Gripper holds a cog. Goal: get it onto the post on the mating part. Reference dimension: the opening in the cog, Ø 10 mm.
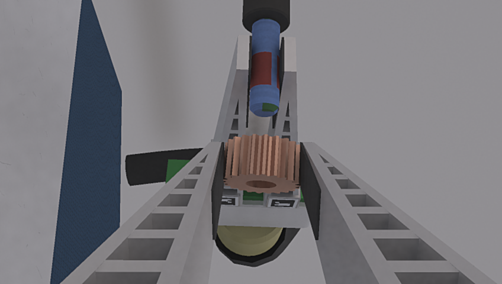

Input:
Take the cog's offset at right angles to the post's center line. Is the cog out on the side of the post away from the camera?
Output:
Yes
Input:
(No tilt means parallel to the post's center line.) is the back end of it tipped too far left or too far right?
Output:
left
